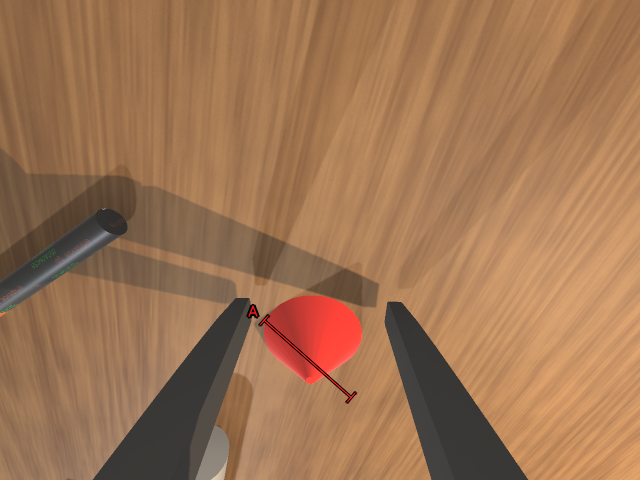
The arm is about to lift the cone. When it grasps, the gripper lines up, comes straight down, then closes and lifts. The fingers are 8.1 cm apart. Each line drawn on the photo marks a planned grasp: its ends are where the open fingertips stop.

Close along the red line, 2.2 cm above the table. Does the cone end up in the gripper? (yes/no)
no
